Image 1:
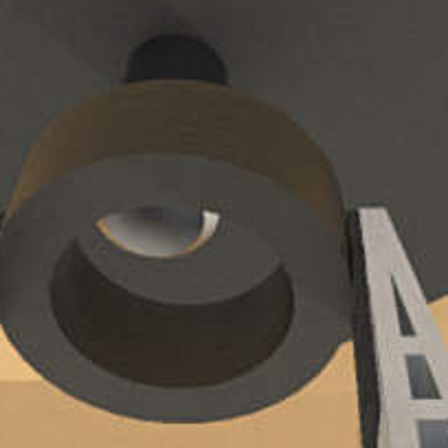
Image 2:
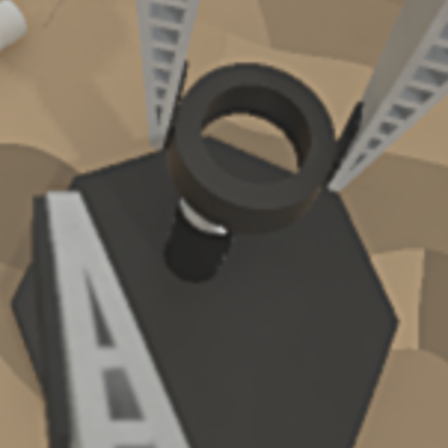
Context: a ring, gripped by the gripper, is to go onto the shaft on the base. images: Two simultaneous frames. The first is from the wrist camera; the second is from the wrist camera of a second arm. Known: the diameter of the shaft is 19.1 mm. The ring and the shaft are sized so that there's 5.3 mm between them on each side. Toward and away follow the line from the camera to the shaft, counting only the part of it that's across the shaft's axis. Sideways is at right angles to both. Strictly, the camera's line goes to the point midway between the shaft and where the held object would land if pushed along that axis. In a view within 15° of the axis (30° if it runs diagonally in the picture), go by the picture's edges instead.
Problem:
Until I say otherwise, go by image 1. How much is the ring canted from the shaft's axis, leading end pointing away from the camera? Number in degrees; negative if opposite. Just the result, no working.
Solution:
0
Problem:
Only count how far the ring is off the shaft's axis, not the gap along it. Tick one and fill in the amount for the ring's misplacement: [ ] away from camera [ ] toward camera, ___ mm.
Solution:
Toward camera, 8.2 mm
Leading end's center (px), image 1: x=183, y=222
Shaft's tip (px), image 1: x=154, y=216
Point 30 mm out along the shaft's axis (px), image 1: x=130, y=362
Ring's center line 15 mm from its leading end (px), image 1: x=173, y=297
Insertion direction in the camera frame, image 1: [-0.01, -0.63, 0.77]
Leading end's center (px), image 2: x=245, y=162
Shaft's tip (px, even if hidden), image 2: x=215, y=198
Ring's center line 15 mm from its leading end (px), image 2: x=255, y=135
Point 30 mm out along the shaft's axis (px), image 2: x=233, y=147
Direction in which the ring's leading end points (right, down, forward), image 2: [0.04, 0.40, 0.92]
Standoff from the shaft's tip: 11.0 mm
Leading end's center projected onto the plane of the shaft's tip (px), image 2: x=238, y=180
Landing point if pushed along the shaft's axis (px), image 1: x=188, y=176
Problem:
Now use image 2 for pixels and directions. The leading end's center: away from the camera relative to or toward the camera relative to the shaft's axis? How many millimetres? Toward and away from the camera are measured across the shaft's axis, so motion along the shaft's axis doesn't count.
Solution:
Away, 8.1 mm
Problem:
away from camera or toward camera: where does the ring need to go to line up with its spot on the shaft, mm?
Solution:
toward camera, 8.1 mm
